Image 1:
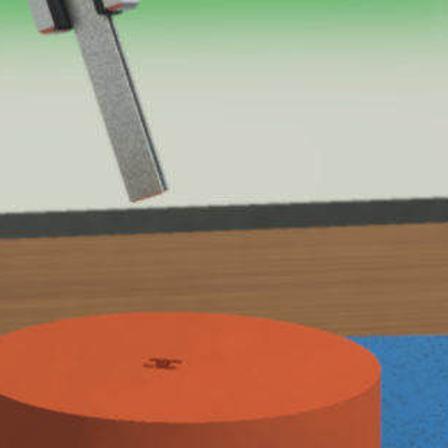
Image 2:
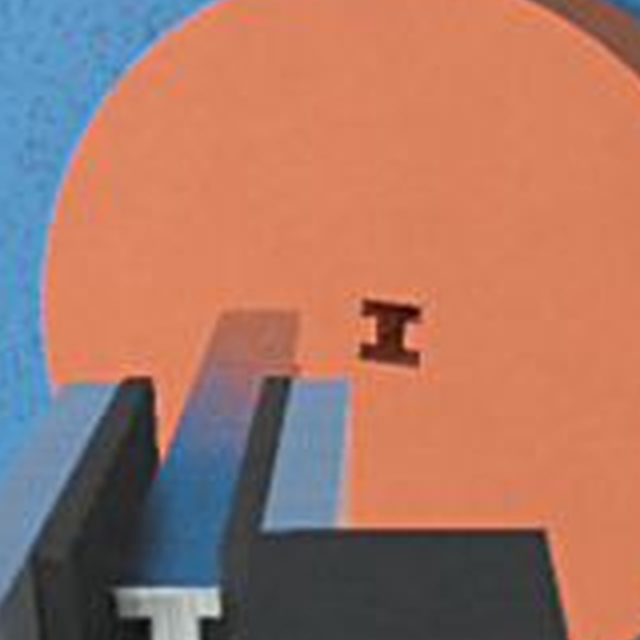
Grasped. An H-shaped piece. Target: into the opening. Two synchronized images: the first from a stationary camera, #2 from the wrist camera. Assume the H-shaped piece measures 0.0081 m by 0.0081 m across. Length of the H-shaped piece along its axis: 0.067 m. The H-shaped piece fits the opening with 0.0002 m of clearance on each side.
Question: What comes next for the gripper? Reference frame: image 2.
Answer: Tilt the H-shaped piece's back end 18.4 deg left and 2.3 deg toward the top of the picture, pivoting on its leading end. Twist it 3.4 deg clockwise, as seen from its back end. Shift the H-shaped piece 0.7 mm left and 9.0 mm toward the bottom of the picture. Then guide it straight in.
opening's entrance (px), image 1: (162, 363)
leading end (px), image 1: (150, 196)
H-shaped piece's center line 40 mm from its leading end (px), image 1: (97, 36)
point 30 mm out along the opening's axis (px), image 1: (161, 243)
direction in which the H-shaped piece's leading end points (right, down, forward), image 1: [0.31, 0.95, -0.04]
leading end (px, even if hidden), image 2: (263, 345)
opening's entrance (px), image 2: (390, 333)
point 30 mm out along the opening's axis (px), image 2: (305, 395)
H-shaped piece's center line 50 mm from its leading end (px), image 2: (207, 541)
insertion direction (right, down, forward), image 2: [0.30, -0.32, 0.90]
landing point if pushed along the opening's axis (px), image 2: (395, 266)
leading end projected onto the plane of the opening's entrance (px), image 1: (151, 373)
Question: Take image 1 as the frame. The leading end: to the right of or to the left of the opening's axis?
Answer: left
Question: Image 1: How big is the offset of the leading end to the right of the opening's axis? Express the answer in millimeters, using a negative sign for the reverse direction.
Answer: -2.5
